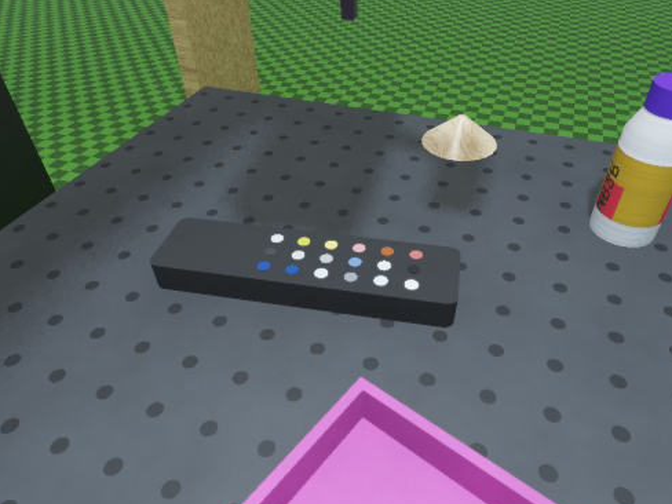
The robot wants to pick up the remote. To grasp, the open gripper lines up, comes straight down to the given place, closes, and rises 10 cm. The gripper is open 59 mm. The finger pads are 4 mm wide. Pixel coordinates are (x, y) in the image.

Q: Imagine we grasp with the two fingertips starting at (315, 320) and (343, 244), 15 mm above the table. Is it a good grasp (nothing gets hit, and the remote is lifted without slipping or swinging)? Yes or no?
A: No
